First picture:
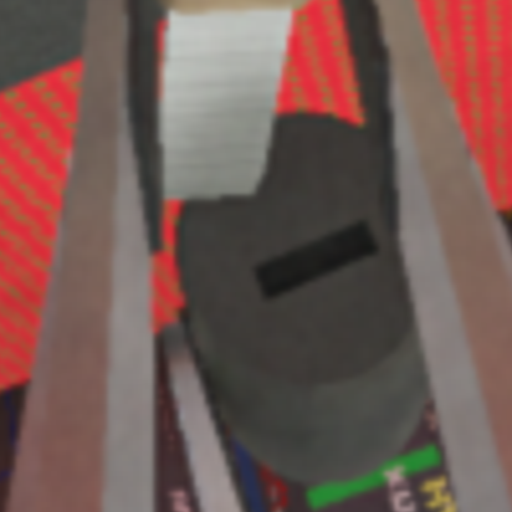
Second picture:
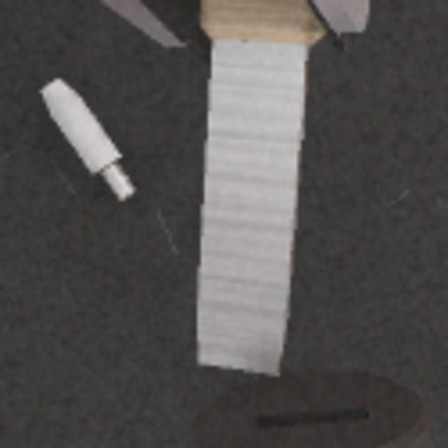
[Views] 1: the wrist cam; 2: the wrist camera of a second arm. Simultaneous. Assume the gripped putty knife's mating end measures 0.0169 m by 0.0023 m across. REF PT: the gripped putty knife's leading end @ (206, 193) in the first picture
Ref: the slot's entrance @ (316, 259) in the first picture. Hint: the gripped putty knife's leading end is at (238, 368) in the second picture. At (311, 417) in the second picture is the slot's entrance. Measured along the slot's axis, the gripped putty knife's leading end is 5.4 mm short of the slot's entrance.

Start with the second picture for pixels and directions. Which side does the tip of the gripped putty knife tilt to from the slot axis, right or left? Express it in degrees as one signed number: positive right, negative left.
-9.5
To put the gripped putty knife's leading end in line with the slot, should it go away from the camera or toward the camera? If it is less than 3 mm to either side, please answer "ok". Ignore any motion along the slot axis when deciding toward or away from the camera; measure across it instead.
Toward
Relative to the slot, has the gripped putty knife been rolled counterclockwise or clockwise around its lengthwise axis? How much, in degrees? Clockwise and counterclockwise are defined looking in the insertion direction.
13.7° clockwise
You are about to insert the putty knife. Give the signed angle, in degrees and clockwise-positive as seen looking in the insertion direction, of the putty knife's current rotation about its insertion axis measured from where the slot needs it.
+13.7°
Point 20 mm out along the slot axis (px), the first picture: (311, 210)
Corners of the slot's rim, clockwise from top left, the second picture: (256, 416), (366, 407), (370, 419), (255, 428)
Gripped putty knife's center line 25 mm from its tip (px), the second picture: (247, 239)
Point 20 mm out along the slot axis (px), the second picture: (302, 308)
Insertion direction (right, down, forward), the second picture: [0.09, 0.97, 0.22]
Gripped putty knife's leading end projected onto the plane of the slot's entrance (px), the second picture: (241, 394)
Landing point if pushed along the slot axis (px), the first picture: (209, 206)
